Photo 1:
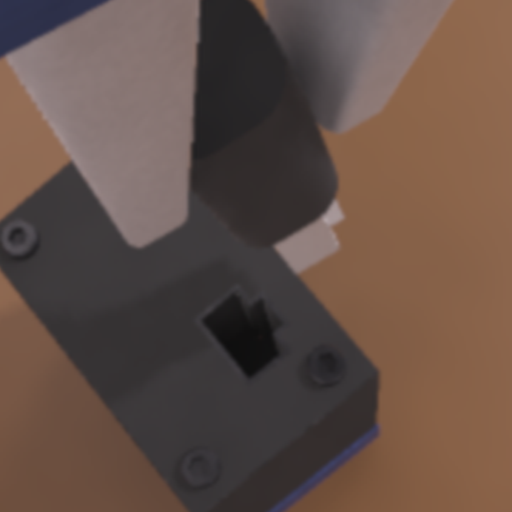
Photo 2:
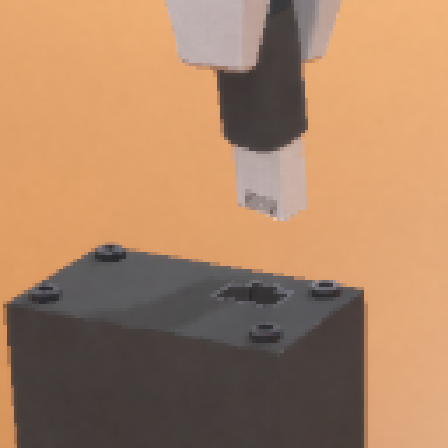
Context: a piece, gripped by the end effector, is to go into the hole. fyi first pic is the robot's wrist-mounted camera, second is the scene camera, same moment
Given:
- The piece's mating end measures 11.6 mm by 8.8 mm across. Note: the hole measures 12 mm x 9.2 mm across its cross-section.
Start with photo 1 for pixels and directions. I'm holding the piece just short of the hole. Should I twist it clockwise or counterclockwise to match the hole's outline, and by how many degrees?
Counterclockwise, 13.4 degrees.
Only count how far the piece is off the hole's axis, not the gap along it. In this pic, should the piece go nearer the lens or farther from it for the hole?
Nearer
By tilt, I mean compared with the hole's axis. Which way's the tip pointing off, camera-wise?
Away from the camera.
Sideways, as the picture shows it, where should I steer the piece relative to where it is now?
Further left
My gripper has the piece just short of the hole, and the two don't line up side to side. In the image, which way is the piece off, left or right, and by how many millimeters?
Right, 12 mm
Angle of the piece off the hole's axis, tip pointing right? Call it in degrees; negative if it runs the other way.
9.1
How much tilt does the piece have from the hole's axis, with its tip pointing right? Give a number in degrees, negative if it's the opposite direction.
9.1
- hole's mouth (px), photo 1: [242, 335]
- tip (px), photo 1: [299, 224]
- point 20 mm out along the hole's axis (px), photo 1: [219, 282]
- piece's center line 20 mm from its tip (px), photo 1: [262, 165]
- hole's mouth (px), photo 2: [252, 295]
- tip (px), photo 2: [273, 206]
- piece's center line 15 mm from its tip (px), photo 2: [265, 133]
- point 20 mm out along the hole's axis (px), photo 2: [248, 190]
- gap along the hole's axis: 12 mm
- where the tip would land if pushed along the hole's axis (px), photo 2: [275, 269]
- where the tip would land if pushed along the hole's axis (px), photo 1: [305, 261]
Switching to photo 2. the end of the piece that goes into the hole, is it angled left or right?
right
